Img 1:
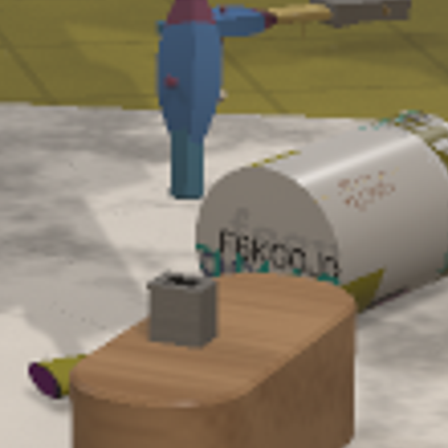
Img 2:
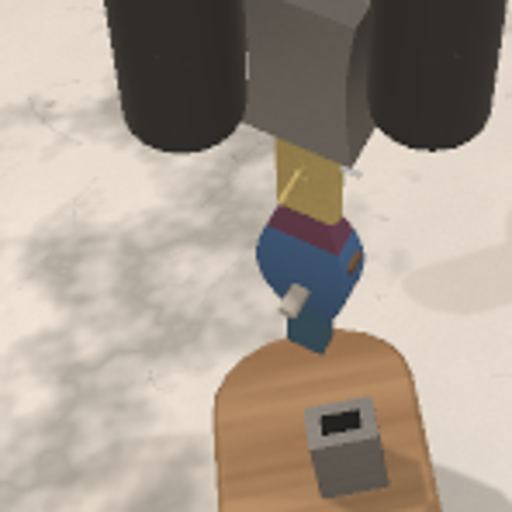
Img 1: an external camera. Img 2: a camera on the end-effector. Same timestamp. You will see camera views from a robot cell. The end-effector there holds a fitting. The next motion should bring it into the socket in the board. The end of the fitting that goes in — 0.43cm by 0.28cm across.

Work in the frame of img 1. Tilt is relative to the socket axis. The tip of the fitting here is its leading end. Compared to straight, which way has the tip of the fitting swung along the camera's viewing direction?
Toward the camera
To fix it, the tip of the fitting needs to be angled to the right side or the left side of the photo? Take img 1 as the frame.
It needs to be angled to the right side.
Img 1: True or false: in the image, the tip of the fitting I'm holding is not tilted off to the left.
False
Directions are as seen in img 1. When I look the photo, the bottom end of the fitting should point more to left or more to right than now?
right
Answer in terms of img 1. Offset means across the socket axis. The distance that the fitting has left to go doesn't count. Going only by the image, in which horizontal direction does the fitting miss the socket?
Rightward
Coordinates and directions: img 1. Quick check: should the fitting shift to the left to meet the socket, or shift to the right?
It should shift to the left.
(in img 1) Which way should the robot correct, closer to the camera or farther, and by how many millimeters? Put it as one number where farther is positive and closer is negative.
+1 mm
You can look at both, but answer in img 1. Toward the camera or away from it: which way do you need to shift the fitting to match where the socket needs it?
Away
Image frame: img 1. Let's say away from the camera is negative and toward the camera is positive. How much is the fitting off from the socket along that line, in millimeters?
+1 mm
